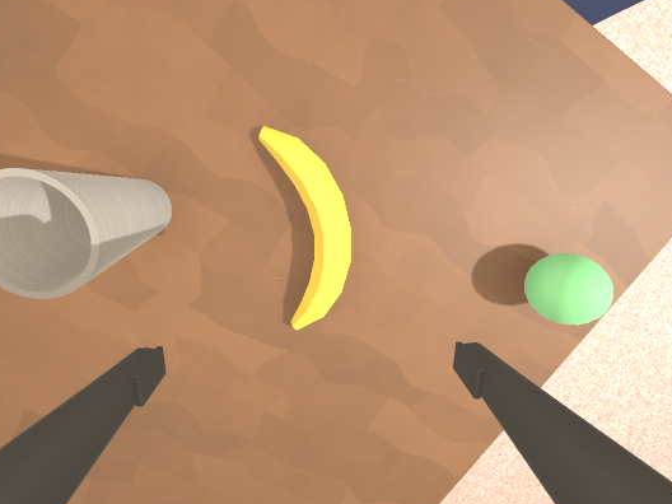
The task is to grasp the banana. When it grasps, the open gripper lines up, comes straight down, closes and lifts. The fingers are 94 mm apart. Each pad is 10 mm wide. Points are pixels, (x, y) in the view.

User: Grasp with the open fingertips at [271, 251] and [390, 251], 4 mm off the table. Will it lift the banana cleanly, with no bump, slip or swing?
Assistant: Yes.
